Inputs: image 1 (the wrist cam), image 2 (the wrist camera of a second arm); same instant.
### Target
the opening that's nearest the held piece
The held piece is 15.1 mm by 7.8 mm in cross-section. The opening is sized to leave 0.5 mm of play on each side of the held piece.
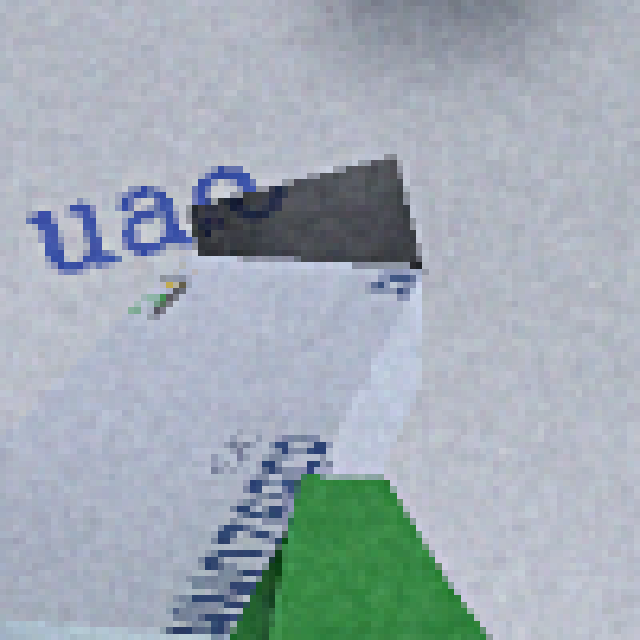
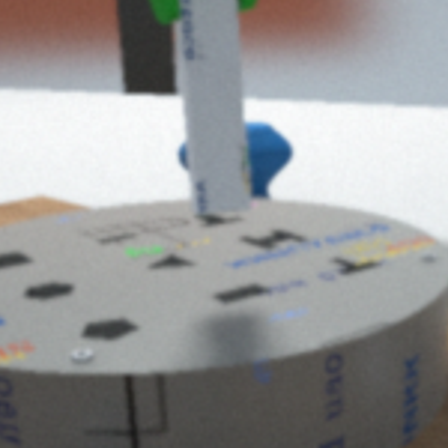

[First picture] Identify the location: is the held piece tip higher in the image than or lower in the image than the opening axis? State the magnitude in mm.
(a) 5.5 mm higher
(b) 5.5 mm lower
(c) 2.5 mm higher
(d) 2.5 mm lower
d

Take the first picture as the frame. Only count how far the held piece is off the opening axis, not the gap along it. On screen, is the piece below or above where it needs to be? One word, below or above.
below

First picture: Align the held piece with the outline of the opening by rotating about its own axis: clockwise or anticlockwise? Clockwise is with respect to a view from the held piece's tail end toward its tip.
Anticlockwise

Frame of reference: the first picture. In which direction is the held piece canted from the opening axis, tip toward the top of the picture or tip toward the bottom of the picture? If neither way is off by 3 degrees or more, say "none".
Up

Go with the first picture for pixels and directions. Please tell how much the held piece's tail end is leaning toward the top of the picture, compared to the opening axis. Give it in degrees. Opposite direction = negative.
-5
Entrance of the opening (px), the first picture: (304, 241)
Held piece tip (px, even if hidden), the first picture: (304, 319)
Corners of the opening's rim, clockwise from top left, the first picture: (186, 207), (396, 155), (424, 274), (216, 324)
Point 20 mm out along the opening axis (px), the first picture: (258, 272)
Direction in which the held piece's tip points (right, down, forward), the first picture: [0.15, -0.35, 0.93]
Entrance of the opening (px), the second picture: (241, 293)
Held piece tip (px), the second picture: (221, 211)
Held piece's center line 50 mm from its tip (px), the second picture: (206, 23)
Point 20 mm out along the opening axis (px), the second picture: (238, 225)
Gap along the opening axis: 24.0 mm
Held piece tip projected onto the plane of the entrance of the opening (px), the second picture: (226, 292)
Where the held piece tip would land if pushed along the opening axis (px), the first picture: (354, 276)

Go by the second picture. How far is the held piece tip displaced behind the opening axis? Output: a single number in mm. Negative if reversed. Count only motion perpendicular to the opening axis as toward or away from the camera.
1.2

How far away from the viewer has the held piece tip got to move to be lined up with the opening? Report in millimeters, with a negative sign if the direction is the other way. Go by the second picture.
-1.2
